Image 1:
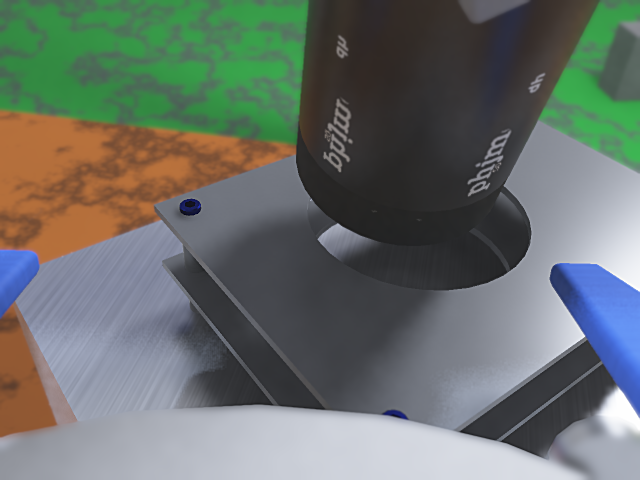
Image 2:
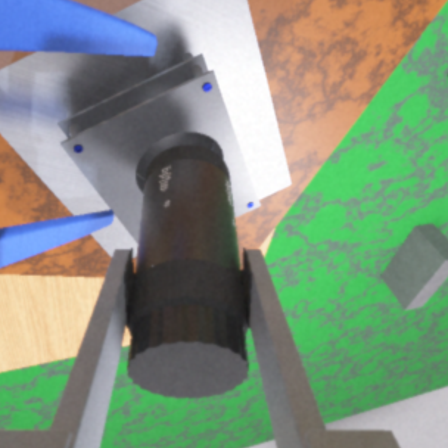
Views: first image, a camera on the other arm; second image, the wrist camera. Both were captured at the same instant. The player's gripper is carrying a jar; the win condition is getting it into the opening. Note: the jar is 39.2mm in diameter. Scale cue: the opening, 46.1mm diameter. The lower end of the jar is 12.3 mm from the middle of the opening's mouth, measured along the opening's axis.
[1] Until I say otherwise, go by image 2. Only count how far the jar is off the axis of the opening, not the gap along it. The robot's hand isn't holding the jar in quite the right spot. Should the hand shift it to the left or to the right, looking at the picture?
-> It should shift it to the left.
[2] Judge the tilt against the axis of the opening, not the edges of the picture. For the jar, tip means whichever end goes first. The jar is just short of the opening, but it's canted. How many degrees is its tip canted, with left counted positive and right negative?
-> -15°
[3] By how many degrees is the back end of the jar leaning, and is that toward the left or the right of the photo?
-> 15°, toward the left.
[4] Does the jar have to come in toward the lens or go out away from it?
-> out
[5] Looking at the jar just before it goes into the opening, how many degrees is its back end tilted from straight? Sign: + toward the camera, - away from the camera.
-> +7°
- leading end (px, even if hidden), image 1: [396, 166]
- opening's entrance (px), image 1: [418, 212]
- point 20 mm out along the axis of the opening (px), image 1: [433, 127]
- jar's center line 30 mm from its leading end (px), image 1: [433, 40]
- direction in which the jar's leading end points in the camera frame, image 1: [-0.09, 0.56, 0.83]
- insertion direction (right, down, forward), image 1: [-0.05, 0.77, 0.64]
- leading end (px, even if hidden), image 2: [188, 176]
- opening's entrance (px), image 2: [180, 169]
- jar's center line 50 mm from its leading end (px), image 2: [188, 260]
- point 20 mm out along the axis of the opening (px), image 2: [192, 197]
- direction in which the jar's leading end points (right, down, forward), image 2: [0.00, -0.66, 0.75]
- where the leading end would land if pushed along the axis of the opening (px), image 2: [180, 160]
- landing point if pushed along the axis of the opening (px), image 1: [389, 216]
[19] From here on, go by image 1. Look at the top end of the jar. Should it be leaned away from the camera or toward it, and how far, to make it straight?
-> Away from the camera, 16 degrees
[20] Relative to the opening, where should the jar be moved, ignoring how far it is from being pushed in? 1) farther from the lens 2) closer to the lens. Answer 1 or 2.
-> 1
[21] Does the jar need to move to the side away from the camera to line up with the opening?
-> Yes
